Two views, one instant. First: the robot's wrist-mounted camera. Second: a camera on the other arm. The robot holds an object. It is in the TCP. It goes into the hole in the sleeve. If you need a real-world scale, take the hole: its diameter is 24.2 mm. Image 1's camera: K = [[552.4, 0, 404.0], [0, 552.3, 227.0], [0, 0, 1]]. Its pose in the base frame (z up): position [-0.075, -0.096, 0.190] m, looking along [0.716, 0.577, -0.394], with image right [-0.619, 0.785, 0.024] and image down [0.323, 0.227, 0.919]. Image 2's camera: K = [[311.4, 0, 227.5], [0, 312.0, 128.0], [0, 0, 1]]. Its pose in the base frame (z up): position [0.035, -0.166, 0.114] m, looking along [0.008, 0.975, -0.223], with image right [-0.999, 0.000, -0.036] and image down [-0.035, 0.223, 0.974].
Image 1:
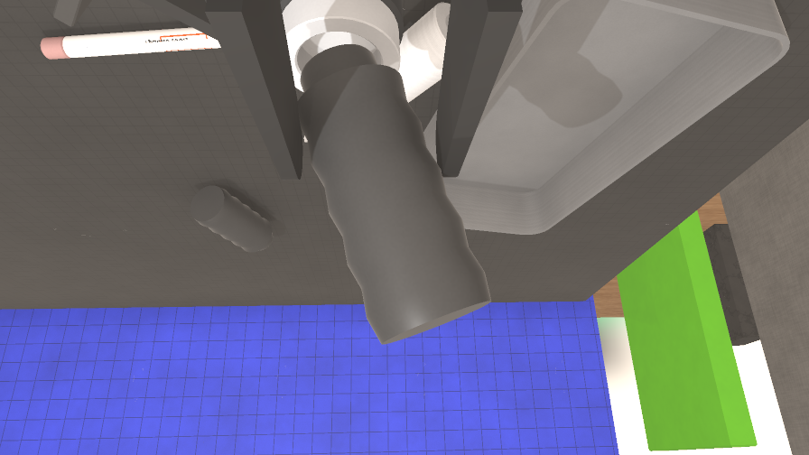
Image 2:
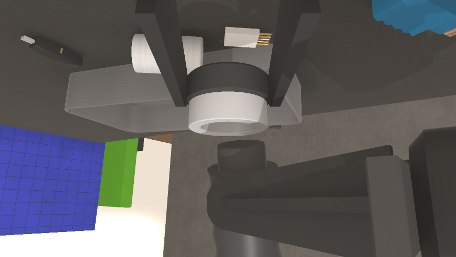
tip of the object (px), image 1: (336, 68)
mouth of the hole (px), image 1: (339, 63)
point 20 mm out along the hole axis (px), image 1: (339, 121)
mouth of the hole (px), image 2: (227, 128)
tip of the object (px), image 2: (240, 143)
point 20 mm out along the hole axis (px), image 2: (227, 173)
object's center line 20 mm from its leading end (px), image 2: (243, 188)
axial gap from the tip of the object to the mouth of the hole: 7.7 mm
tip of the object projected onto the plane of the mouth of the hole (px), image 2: (240, 126)
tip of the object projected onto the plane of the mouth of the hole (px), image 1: (336, 46)
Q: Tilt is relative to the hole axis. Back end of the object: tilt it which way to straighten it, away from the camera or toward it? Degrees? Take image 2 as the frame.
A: Toward the camera, 20.3°
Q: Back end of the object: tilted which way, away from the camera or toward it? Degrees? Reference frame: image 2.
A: Away from the camera, 20.3°
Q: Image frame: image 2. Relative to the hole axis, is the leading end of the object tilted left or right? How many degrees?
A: 3.6 deg left
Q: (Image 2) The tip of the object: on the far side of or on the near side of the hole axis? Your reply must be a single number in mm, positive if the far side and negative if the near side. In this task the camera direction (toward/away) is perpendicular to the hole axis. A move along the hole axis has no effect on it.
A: -4.2
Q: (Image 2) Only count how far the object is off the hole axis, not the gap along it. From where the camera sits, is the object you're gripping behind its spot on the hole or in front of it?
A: In front
